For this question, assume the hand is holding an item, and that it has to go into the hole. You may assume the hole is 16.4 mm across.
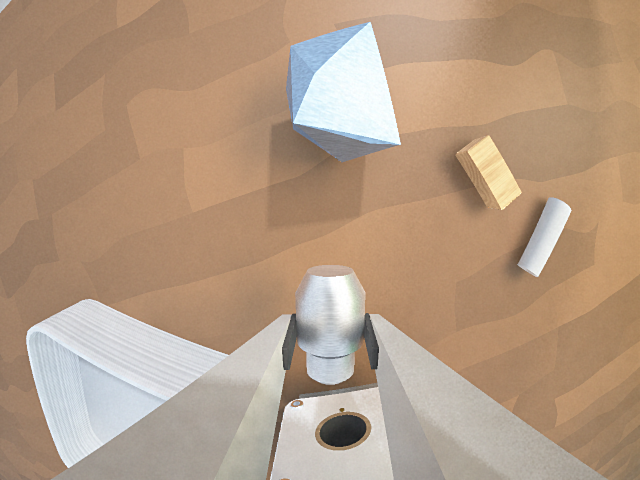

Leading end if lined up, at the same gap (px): [333, 390]
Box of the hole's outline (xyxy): [319, 414, 366, 447]
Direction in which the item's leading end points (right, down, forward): [0.01, 0.99, 0.16]
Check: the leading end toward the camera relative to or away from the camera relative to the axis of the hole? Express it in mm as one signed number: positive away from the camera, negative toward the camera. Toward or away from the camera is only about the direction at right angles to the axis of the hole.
+9
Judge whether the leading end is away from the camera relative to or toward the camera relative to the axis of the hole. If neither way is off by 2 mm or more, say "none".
Away
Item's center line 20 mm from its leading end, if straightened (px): [318, 324]
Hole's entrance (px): [342, 430]
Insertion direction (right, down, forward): [0.20, 0.97, 0.16]
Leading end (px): [330, 375]
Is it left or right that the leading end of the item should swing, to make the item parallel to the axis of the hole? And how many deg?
10 deg right
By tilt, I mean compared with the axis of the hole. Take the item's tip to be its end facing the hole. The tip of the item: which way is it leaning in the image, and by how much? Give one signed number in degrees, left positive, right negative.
10°
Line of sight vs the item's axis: 55 deg
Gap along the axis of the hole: 19 mm
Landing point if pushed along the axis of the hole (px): [339, 414]
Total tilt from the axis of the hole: 10 deg
